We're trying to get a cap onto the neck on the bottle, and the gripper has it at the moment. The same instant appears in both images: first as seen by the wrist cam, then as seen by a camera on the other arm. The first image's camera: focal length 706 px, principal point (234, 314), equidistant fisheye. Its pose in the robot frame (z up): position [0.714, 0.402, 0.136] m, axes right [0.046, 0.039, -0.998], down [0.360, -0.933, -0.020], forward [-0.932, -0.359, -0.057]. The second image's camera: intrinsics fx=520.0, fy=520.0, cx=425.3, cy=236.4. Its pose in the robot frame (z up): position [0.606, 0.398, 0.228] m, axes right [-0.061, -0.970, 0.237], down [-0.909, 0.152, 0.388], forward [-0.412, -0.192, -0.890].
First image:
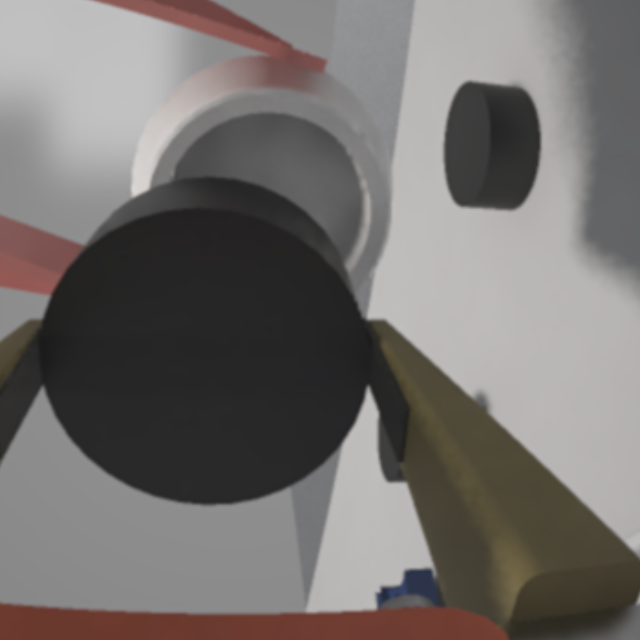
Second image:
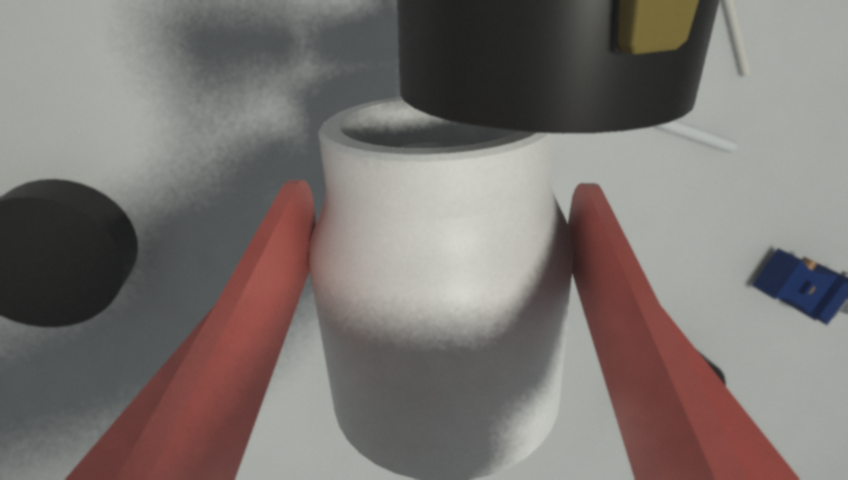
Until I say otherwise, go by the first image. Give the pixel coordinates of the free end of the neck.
(267, 216)

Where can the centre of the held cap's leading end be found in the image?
(211, 316)

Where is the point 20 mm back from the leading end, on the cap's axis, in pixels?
(203, 364)

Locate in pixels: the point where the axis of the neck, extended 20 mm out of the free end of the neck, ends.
(271, 244)

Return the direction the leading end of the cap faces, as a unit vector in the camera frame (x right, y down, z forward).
[0.04, -0.39, 0.92]

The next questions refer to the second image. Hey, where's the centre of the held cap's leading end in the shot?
(540, 91)

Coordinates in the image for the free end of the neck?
(434, 118)

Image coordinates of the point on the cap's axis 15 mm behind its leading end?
(548, 7)

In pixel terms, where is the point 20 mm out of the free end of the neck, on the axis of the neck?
(430, 14)

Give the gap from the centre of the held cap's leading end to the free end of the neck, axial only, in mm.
5.6 mm

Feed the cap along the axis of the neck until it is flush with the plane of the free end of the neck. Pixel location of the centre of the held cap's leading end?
(538, 120)

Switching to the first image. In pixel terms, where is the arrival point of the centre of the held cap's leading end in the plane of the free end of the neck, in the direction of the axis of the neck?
(212, 306)

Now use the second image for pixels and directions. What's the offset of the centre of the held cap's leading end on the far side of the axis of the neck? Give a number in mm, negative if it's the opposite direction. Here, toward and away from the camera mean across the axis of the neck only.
-3.0

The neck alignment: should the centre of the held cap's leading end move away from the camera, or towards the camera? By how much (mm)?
Away, 3.0 mm

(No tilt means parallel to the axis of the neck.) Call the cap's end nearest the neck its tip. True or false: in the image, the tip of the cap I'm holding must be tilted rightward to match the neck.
True

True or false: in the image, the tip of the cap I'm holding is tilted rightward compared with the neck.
False

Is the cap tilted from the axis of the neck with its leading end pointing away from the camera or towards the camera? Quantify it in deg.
Away, 0.7 deg

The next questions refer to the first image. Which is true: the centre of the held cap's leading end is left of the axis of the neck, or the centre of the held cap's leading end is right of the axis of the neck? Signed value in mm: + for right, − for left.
-10.5

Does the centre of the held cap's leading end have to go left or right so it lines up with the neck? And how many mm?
Right, 10.5 mm
